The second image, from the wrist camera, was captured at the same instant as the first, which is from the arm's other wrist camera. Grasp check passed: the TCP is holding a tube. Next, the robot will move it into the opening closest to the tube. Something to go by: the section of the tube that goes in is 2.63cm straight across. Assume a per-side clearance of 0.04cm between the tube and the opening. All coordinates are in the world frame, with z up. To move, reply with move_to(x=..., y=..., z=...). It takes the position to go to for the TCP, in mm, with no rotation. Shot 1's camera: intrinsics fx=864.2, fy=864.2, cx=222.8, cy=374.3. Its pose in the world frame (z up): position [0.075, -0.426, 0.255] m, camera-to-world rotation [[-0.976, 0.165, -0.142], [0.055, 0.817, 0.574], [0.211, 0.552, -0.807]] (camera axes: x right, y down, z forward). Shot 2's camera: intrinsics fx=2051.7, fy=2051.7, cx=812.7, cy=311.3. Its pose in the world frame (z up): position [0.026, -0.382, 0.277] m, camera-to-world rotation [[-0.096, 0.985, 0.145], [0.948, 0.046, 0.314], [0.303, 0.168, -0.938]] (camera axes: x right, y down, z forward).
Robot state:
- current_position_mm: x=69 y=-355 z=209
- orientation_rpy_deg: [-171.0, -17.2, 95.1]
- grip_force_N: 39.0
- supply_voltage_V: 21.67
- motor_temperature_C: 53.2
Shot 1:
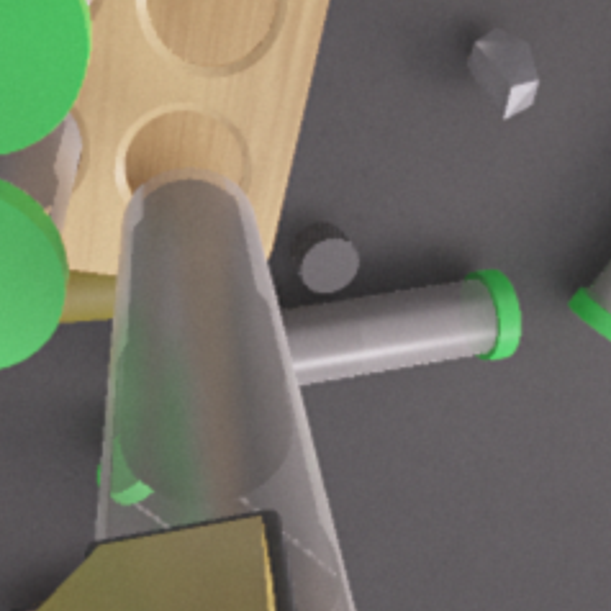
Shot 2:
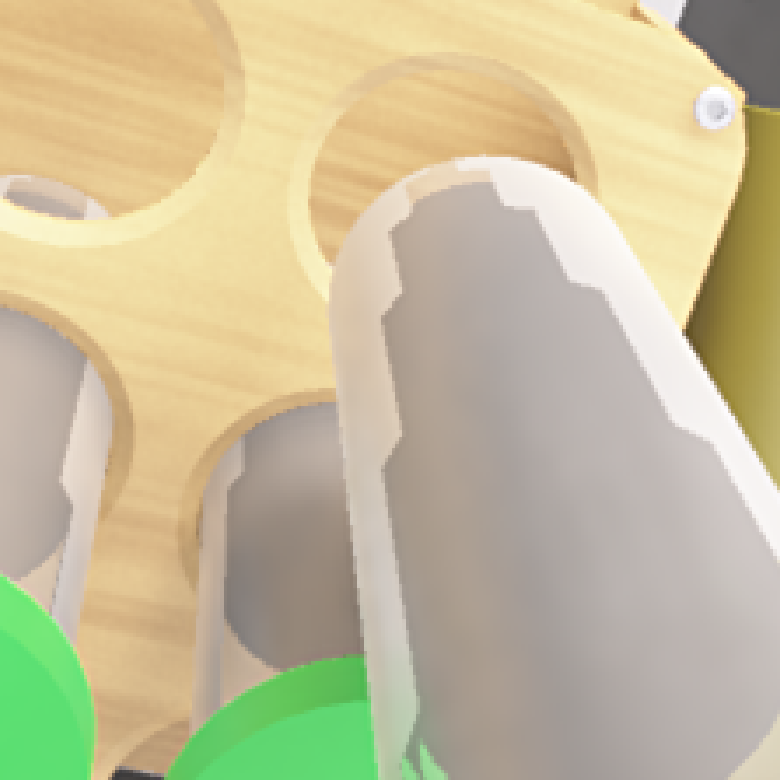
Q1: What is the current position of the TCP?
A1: x=69 y=-355 z=209
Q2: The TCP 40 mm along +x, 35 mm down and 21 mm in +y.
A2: move_to(x=109, y=-334, z=174)
